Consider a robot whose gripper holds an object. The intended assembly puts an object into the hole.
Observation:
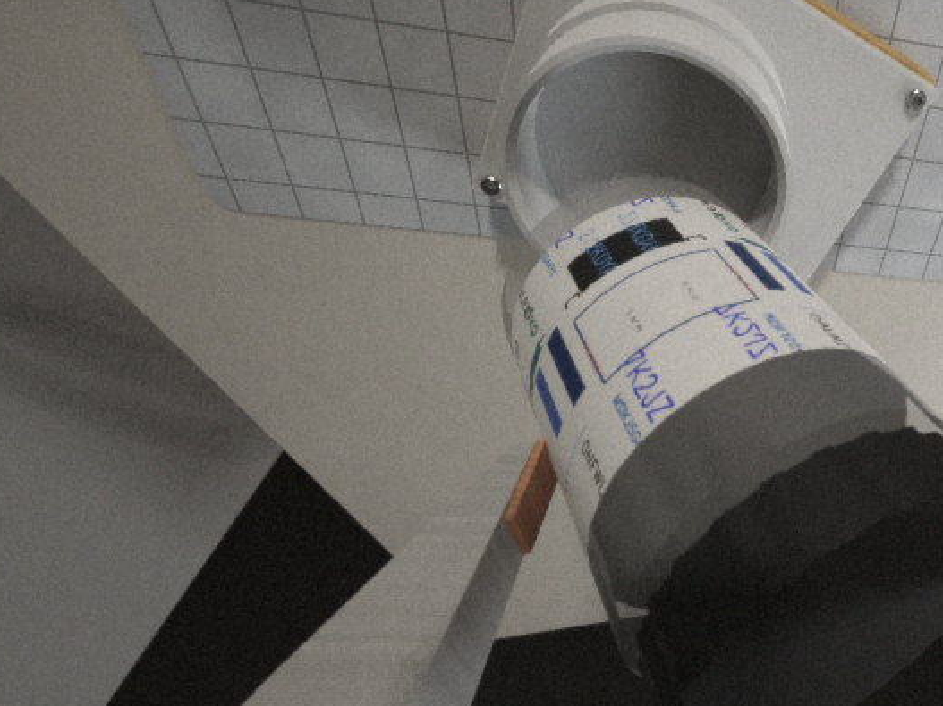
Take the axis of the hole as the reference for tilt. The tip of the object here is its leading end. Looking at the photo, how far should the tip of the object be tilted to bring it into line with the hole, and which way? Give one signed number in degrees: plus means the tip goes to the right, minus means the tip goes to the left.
24°
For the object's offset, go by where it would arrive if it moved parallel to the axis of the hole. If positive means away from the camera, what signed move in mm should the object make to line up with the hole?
-12.2 mm
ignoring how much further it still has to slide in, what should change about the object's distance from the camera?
make it closer
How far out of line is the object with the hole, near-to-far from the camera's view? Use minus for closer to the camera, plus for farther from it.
+12.2 mm
